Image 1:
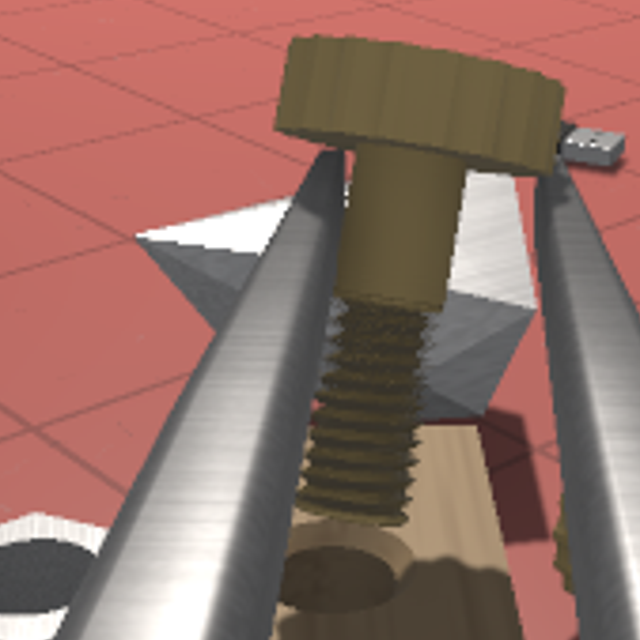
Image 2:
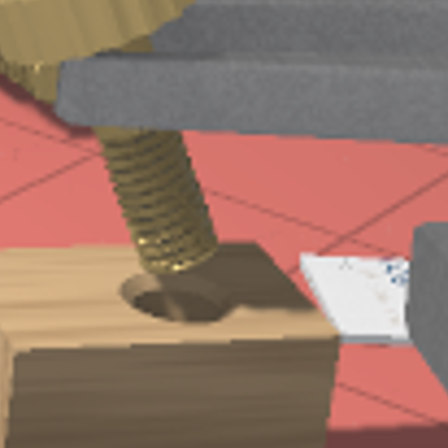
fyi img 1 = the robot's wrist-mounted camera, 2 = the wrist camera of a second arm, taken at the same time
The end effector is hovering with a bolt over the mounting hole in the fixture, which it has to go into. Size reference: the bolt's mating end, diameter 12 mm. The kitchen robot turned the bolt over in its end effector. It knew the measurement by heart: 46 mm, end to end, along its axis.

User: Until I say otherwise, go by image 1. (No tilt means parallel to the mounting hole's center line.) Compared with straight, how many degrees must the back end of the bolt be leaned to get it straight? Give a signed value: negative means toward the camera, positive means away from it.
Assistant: -23°
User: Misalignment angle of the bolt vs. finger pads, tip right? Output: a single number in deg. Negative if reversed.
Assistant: -8
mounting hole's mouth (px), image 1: (332, 564)
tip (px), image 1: (350, 515)
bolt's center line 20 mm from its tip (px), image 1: (384, 314)
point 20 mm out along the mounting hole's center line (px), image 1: (337, 383)
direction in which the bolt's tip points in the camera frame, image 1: [-0.16, 0.98, -0.14]
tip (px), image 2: (180, 256)
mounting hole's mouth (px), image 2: (179, 296)
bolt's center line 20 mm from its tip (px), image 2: (136, 129)
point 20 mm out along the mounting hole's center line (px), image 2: (196, 167)
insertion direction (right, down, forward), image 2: [-0.07, 0.94, 0.34]
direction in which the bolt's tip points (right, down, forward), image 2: [0.34, 0.91, 0.25]
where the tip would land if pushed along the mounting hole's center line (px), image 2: (176, 291)
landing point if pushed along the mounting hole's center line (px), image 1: (349, 564)
